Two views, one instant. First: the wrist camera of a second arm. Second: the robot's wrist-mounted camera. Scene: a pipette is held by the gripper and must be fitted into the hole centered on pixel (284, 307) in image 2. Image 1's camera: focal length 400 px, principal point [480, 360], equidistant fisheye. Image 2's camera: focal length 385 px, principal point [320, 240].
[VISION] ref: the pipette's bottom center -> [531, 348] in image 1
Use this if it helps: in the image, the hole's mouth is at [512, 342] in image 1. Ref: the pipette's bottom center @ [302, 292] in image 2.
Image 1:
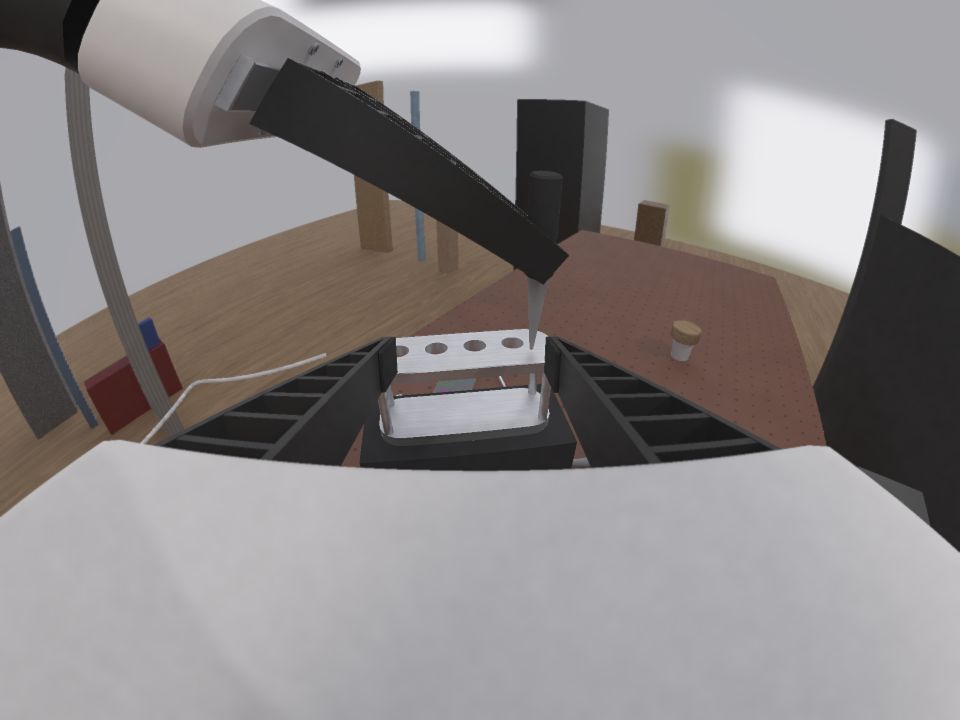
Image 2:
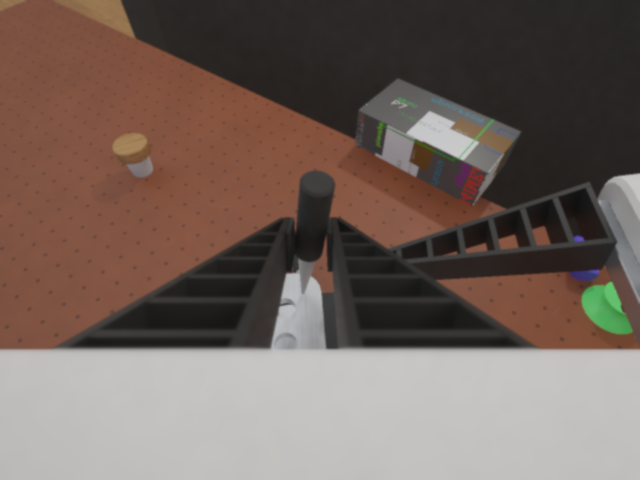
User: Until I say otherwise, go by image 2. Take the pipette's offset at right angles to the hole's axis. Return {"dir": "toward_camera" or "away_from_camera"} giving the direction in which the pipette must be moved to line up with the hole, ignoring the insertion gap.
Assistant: {"dir": "toward_camera"}
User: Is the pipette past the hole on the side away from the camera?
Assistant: Yes
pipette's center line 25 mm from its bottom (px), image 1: [535, 304]
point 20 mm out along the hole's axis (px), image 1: [513, 307]
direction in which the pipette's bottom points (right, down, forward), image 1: [-0.01, 0.79, 0.62]
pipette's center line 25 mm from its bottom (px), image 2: [306, 268]
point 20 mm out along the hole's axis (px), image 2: [281, 290]
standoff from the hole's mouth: 1.9 mm
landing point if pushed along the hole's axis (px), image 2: [303, 294]
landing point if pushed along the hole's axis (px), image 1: [531, 351]
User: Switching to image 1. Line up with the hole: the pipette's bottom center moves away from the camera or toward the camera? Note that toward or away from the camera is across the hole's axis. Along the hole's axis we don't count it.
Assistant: away
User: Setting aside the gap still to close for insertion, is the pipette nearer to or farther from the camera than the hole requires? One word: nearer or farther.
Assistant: nearer
